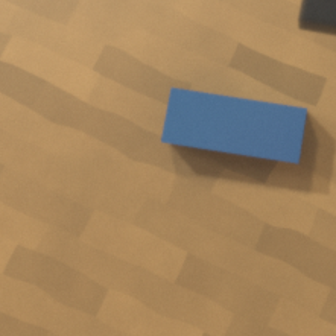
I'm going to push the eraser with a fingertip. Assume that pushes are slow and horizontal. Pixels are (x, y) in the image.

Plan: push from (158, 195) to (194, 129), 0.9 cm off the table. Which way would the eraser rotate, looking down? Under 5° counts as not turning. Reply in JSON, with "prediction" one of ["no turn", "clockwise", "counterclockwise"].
{"prediction": "clockwise"}

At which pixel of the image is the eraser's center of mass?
(236, 125)

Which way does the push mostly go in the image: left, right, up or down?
up
